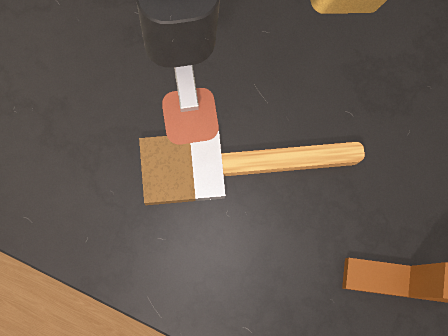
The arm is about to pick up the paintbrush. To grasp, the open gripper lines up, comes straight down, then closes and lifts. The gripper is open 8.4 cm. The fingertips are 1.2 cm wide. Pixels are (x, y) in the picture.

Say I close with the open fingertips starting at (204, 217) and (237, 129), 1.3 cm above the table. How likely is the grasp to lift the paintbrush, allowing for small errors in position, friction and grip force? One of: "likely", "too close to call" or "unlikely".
too close to call
